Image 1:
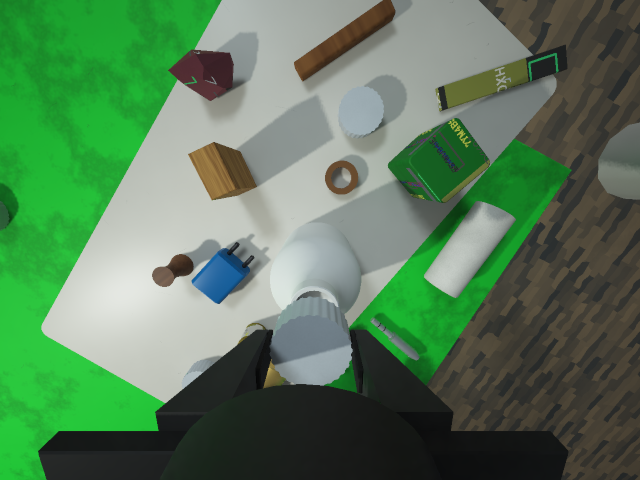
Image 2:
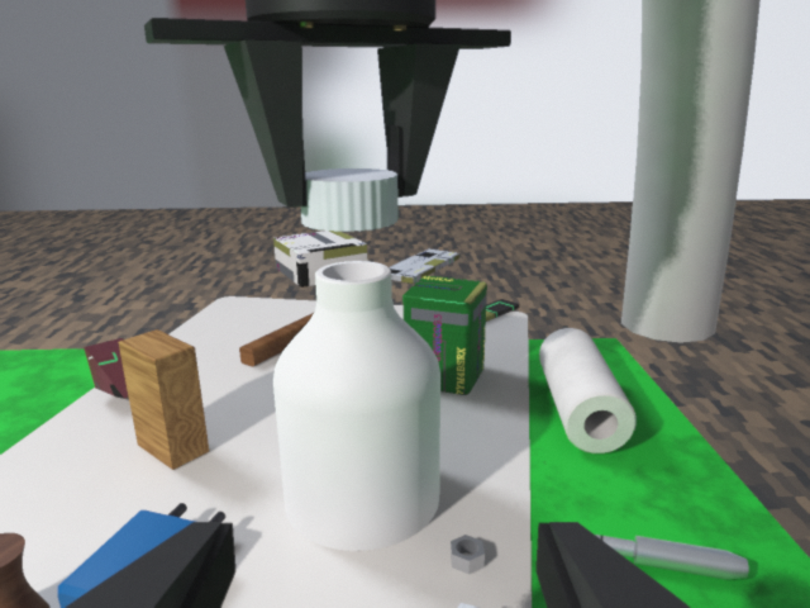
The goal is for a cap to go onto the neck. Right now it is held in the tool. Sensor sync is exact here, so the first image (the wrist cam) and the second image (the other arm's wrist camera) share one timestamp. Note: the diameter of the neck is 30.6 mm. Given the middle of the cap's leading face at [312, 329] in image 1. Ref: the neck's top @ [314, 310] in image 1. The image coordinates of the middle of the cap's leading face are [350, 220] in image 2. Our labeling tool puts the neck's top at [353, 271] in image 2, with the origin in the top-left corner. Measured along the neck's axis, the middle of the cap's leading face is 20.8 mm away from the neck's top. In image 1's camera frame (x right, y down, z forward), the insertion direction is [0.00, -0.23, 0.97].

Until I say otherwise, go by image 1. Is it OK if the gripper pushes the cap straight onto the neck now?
Yes. It's lined up and straight, so push it straight on.
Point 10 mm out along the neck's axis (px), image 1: [313, 318]
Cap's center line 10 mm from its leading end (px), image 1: [311, 341]
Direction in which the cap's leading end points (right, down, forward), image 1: [0.00, -0.23, 0.97]
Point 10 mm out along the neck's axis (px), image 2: [352, 247]
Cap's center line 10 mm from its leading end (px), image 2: [349, 195]
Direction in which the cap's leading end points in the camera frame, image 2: [0.01, 0.94, 0.34]
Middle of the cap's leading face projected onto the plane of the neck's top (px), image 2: [352, 271]
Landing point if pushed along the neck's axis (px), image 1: [313, 309]
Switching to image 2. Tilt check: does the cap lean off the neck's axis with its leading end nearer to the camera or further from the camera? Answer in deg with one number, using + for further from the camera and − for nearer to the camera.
0
